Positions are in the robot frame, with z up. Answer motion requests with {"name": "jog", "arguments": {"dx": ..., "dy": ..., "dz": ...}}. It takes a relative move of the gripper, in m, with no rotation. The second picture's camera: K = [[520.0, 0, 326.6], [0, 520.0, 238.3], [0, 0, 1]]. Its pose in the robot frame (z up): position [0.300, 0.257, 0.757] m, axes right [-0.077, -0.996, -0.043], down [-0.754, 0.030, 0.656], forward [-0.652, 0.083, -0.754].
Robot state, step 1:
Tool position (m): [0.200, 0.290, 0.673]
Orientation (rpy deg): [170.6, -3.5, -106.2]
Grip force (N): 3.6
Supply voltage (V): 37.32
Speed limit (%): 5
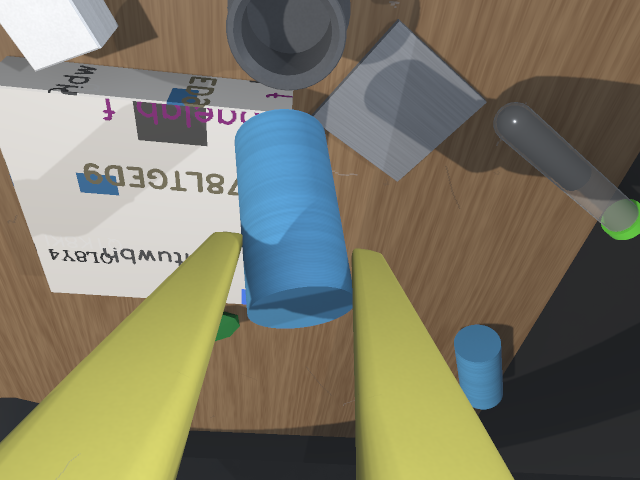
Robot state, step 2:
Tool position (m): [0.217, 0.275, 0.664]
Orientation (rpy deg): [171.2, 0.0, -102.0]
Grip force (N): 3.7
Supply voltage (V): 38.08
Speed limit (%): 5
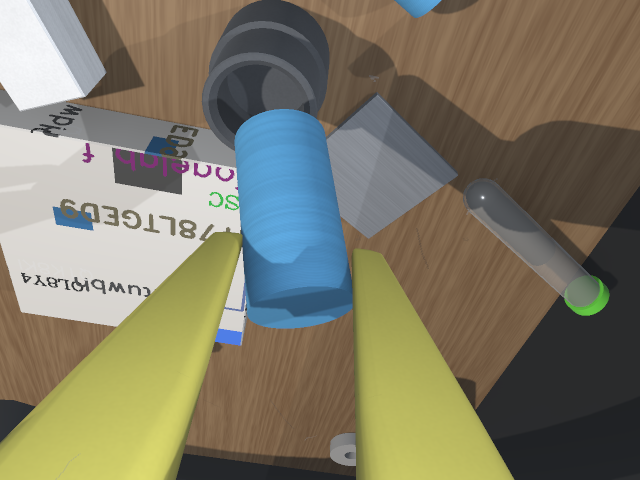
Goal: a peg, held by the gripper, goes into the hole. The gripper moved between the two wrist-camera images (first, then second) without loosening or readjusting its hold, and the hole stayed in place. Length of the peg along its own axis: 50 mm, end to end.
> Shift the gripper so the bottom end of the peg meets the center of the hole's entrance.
{"name": "jog", "arguments": {"dx": 0.004, "dy": 0.007, "dz": -0.012}}
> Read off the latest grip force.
3.7 N
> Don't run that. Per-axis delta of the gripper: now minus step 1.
[0.017, -0.015, -0.009]
